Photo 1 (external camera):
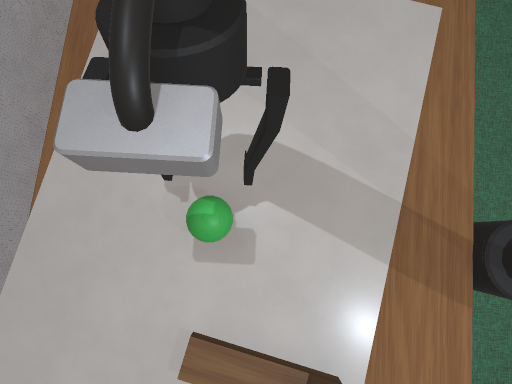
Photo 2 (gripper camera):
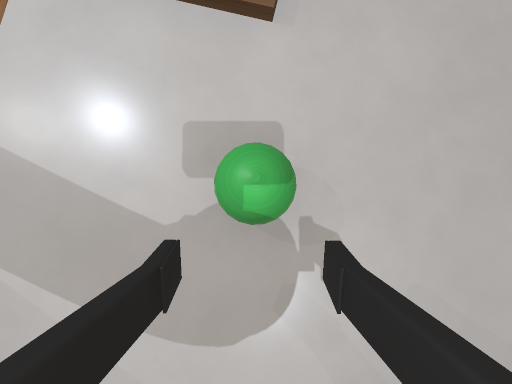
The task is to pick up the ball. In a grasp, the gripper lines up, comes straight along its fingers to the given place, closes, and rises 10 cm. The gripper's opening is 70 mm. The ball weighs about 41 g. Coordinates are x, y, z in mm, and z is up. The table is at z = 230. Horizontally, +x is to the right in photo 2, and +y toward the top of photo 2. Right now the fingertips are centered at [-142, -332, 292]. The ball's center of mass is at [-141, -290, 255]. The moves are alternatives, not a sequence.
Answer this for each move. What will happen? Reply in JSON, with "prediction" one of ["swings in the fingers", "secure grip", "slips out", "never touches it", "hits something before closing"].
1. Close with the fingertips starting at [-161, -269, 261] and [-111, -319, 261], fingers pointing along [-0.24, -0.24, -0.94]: {"prediction": "secure grip"}
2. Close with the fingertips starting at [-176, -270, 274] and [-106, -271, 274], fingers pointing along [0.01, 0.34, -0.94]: {"prediction": "slips out"}
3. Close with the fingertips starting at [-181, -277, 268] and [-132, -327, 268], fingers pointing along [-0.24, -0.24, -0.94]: {"prediction": "slips out"}
